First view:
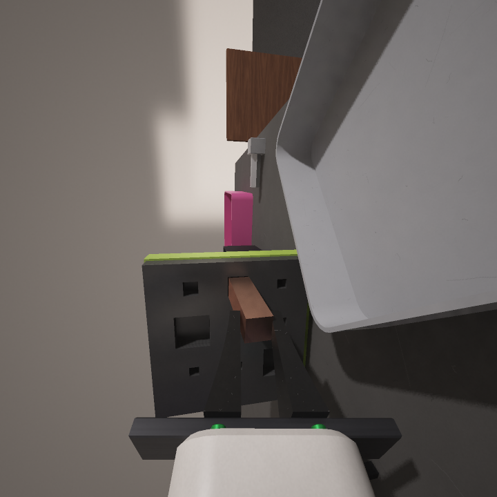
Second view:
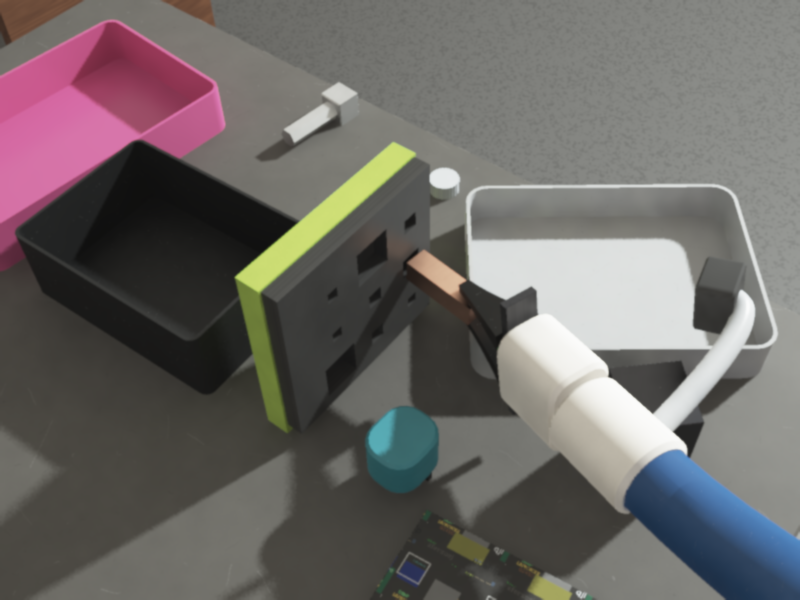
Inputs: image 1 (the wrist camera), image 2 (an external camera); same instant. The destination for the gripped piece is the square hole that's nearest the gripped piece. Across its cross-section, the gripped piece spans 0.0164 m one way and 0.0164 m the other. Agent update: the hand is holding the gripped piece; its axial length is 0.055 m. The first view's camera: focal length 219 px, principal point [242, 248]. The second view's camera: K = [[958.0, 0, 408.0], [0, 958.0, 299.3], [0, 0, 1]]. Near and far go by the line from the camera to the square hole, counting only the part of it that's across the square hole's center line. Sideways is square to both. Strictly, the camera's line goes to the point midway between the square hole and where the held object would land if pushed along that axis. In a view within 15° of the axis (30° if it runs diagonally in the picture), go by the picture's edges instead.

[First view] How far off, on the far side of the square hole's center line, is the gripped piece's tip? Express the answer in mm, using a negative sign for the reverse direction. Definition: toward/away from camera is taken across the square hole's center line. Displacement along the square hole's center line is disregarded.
-1
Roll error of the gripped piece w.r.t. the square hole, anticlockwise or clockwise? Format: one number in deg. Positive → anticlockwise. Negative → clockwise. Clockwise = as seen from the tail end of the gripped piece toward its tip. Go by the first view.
-1
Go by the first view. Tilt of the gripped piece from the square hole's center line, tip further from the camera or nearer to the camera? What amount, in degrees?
6° nearer
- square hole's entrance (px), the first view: [237, 286]
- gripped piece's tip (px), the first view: [238, 286]
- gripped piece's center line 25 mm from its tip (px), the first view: [246, 302]
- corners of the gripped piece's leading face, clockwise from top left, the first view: [228, 277], [248, 276], [247, 294], [228, 296]
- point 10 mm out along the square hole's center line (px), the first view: [239, 291]
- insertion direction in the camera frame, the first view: [-0.18, -0.20, 0.96]
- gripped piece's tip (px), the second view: [414, 264]
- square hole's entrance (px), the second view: [410, 263]
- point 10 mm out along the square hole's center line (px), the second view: [422, 269]
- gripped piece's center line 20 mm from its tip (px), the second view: [437, 280]
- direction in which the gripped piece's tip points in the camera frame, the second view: [-0.73, -0.55, 0.40]
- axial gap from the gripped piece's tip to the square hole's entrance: 3 mm
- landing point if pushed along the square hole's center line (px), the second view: [411, 262]
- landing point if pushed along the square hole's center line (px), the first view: [238, 285]
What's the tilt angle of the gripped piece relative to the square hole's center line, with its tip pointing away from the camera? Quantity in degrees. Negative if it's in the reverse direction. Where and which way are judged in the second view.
0
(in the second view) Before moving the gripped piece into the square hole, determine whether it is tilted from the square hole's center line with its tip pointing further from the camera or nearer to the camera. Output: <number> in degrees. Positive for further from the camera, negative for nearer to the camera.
0
